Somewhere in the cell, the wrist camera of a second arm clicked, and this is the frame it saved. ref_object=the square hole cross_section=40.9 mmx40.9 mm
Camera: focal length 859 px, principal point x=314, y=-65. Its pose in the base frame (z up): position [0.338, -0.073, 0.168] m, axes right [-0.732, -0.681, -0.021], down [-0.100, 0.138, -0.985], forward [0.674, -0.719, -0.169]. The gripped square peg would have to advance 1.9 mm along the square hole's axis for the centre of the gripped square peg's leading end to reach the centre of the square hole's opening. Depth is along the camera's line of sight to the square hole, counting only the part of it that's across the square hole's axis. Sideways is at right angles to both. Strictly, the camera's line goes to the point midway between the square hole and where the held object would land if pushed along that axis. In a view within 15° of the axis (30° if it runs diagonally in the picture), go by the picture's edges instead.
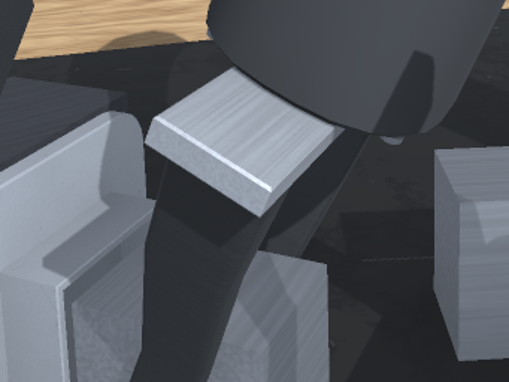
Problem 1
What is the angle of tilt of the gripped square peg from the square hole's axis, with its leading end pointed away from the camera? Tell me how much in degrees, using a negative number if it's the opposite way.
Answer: -0.2

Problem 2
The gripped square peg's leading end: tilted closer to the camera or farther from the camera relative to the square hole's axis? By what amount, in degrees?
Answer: 0.2° closer

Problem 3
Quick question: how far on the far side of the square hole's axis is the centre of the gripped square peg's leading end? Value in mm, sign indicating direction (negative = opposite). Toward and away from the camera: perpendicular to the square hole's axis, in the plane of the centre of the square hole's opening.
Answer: -0.6

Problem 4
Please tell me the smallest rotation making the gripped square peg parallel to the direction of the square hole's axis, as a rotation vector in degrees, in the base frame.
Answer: [0, 0, 0]

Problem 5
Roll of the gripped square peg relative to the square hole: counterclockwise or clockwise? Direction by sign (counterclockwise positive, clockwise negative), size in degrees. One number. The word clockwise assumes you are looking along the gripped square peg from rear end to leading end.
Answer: 0.0

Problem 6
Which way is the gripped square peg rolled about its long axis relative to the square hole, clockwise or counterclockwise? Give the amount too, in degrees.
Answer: 0.0°

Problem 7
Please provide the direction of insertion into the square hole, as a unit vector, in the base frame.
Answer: [0.94, 0.35, 0.00]

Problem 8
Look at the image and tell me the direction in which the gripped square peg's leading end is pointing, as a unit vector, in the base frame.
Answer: [0.94, 0.35, 0.00]

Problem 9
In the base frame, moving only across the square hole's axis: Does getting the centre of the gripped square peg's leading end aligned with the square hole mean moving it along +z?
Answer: Yes

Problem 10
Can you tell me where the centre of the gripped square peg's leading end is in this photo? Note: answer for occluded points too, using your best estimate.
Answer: x=121, y=329

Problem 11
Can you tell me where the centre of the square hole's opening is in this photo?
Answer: x=119, y=319

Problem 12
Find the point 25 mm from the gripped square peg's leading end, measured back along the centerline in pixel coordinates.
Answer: x=206, y=351

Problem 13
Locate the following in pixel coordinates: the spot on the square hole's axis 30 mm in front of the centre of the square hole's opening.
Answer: x=220, y=346

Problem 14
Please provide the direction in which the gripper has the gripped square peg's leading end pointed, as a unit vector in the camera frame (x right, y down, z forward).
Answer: [-0.92, -0.04, 0.38]

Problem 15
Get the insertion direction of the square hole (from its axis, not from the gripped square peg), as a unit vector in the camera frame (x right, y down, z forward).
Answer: [-0.92, -0.05, 0.38]

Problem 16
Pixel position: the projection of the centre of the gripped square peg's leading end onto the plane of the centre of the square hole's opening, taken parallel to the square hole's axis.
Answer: x=115, y=327

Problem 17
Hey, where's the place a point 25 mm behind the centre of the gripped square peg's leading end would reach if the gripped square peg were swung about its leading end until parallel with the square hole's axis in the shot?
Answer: x=206, y=351

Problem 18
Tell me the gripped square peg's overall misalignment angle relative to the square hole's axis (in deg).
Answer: 0.2

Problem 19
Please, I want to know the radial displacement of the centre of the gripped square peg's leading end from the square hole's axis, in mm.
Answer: 2.0
